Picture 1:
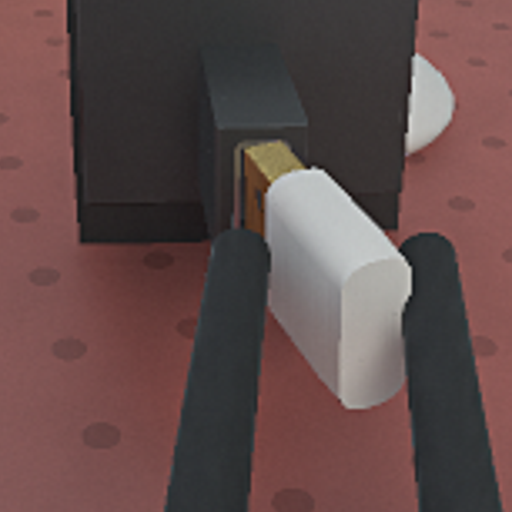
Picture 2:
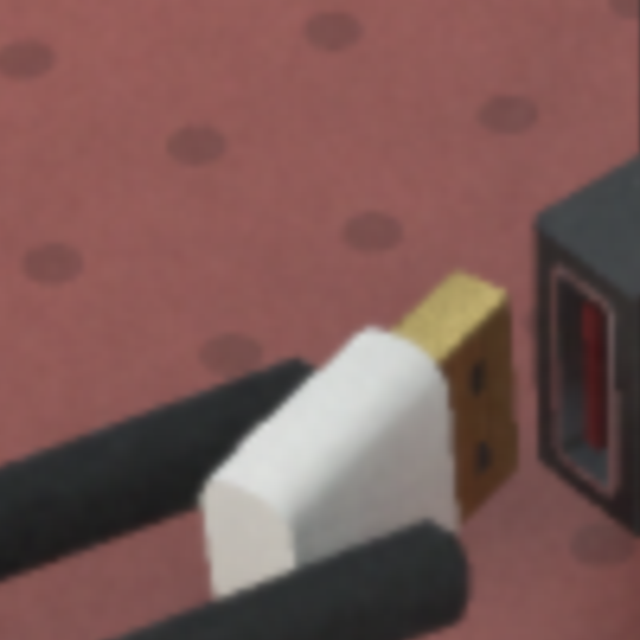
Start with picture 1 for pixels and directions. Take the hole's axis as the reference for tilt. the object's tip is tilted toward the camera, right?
yes
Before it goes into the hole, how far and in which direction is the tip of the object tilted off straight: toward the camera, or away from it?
3.5° toward the camera
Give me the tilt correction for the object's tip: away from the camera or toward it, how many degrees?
Away from the camera, 3.5°
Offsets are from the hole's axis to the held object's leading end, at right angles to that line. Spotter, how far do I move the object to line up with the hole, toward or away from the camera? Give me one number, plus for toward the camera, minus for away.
-6.1 mm
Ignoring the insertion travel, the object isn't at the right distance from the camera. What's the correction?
Move it farther from the camera.
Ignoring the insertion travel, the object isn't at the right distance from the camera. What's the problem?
It's too close to the camera.
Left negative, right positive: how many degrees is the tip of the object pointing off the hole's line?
-13.6°
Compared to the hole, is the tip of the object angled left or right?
Left.
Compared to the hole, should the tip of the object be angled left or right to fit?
Right.
